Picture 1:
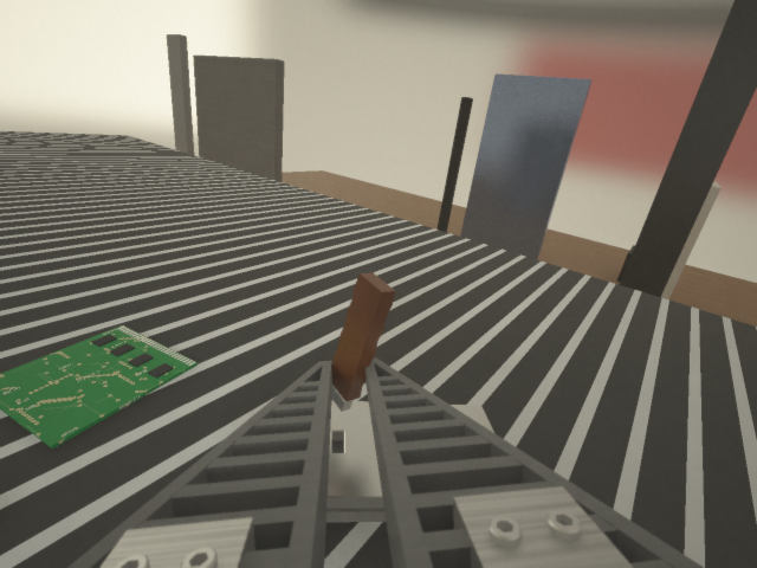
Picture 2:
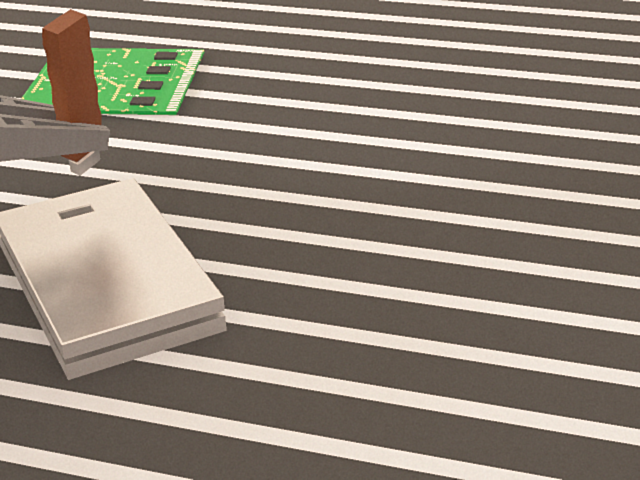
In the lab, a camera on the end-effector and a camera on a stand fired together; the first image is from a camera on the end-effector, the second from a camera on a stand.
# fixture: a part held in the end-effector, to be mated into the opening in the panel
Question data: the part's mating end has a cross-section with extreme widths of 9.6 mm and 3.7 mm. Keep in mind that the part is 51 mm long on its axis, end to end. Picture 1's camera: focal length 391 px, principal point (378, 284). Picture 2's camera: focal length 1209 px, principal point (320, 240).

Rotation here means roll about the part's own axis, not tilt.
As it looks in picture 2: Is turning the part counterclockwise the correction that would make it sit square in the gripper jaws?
No
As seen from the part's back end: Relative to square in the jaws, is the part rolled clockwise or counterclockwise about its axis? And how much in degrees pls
31.3 degrees counterclockwise
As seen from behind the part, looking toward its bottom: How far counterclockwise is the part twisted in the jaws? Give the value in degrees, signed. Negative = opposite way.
31.3
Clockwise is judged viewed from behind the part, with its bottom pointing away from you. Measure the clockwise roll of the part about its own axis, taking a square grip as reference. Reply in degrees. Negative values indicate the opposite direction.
-31.3
